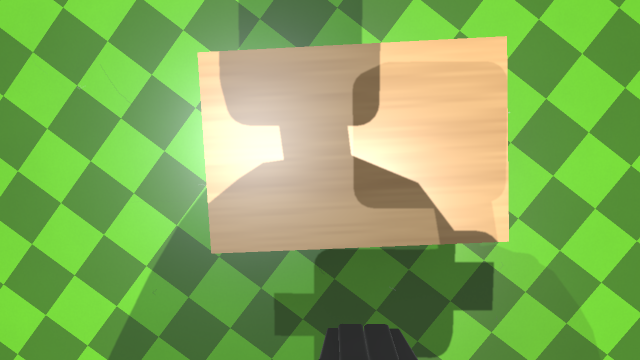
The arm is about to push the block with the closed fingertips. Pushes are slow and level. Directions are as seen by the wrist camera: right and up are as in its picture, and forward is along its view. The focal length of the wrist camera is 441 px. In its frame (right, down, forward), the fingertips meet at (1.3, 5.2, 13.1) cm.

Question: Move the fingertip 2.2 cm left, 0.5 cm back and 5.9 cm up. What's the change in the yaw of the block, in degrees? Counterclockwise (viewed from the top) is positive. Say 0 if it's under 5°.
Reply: -20

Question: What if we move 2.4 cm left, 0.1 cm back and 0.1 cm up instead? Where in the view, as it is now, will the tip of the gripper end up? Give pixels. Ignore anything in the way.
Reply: (280, 353)
